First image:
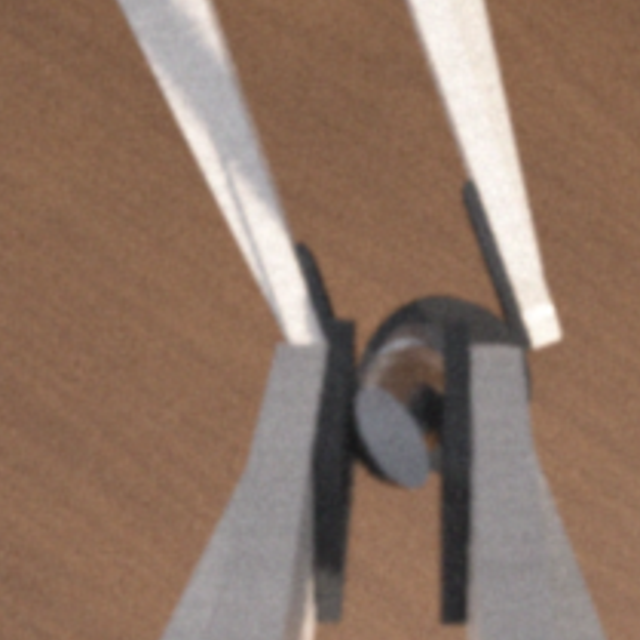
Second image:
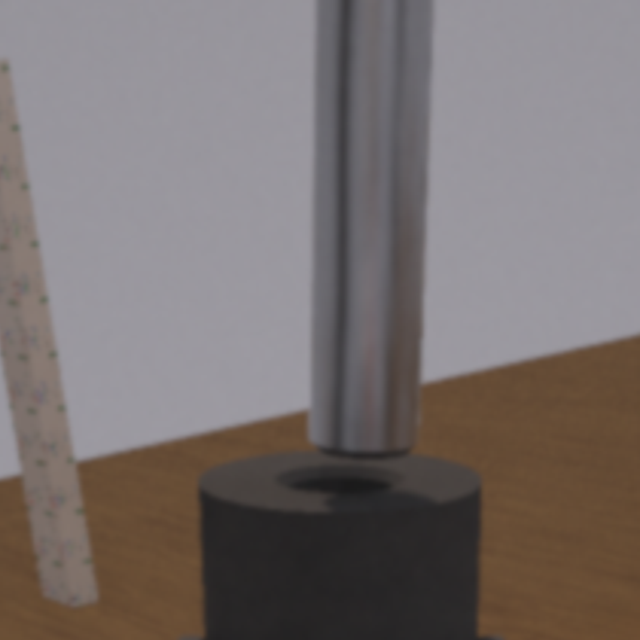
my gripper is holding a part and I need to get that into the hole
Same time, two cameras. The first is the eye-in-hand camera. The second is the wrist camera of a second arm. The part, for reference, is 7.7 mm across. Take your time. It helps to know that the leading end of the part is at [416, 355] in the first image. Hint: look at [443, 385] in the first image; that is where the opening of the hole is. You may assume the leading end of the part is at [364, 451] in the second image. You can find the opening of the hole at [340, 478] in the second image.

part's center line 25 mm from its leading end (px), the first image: [412, 370]
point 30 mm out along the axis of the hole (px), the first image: [448, 403]
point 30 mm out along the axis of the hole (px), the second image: [337, 34]
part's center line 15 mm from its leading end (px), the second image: [369, 228]
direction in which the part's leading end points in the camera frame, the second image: [-0.02, 0.93, 0.36]
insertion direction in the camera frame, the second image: [0.00, 0.93, 0.37]
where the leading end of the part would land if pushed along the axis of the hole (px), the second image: [364, 492]
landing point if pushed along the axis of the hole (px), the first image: [416, 354]
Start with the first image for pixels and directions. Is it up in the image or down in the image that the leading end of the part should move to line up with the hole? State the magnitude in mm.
4 mm down
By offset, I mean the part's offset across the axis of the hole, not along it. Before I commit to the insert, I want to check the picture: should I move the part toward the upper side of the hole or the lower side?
Move it toward the lower side in the picture.
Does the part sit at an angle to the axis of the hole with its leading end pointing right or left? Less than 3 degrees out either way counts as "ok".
ok
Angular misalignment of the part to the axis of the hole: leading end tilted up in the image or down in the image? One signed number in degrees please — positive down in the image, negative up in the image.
-1
